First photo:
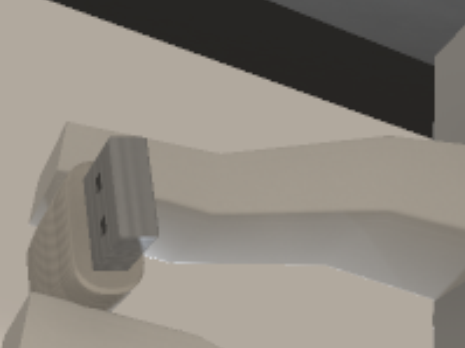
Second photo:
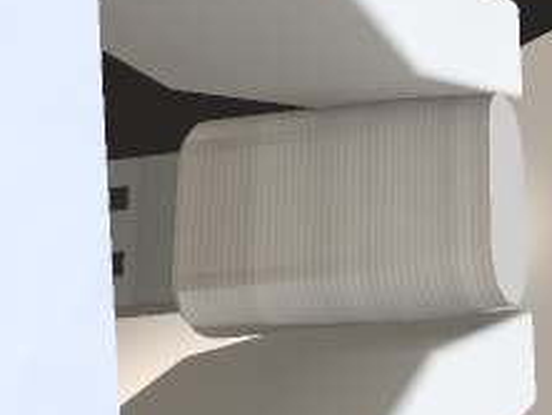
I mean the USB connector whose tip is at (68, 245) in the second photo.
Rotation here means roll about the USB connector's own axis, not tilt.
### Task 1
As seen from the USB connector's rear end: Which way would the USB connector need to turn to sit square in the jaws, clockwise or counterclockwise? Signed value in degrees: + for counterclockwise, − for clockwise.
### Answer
+17
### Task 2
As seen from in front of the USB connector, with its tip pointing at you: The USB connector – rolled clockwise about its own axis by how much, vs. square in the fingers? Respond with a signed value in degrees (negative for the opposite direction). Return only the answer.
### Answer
-17
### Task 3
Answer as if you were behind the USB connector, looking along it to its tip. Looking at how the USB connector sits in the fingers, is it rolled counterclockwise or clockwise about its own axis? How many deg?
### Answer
17° clockwise
